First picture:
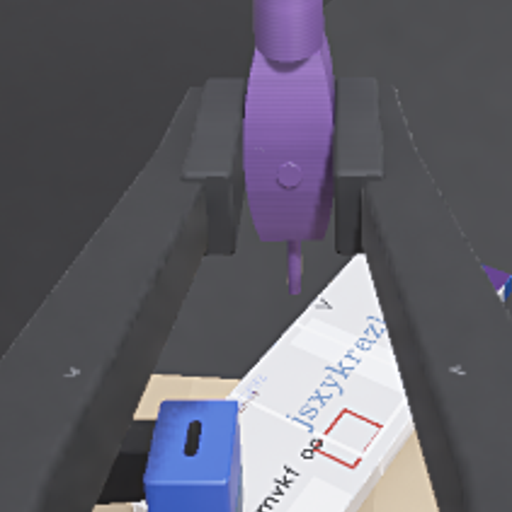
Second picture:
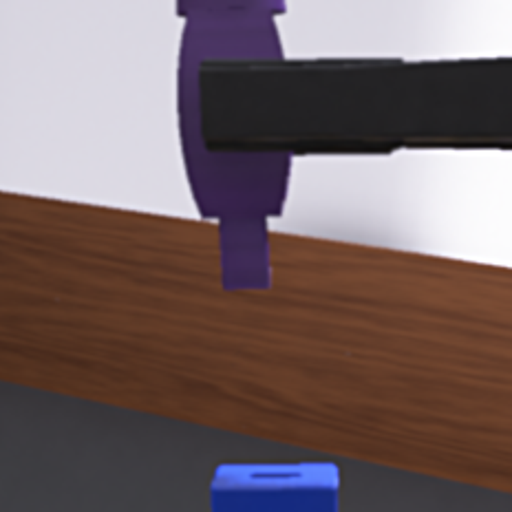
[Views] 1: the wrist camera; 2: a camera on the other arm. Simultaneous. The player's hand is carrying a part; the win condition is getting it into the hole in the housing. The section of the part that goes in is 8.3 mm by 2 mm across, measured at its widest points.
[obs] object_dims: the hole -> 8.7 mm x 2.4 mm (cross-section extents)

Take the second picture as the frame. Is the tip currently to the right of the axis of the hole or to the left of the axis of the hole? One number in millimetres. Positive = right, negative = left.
-3.8
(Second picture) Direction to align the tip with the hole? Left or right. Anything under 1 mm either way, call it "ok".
right
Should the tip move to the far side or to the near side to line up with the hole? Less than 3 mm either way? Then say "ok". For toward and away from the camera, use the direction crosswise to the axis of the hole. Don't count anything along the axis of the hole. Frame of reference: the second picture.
near side
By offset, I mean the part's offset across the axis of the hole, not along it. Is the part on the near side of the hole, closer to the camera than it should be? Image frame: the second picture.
No
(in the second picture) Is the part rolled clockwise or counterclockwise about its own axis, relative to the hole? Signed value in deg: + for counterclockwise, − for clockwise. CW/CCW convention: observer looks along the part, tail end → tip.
0.0
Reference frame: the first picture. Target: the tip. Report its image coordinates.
[295, 281]
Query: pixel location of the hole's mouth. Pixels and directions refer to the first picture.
[193, 438]
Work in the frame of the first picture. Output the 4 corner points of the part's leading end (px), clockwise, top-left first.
[290, 268], [301, 268], [300, 294], [288, 294]
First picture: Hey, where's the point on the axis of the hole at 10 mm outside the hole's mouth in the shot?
[189, 391]
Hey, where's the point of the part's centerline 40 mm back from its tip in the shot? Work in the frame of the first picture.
[289, 53]
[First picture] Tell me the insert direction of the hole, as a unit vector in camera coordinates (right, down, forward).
[0.01, 0.91, 0.42]
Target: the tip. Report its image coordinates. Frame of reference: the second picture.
[246, 288]
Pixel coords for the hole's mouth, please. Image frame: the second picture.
[275, 475]
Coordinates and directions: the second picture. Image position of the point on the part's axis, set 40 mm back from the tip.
[232, 29]
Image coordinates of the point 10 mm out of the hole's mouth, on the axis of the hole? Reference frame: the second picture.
[273, 415]
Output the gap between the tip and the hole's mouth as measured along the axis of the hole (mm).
28.3 mm
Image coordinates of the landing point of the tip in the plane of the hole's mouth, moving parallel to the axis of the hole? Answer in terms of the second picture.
[252, 449]
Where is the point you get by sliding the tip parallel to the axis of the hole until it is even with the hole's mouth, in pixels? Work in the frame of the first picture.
[299, 417]
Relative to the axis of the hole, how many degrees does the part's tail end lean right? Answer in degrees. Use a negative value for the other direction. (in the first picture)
0.3
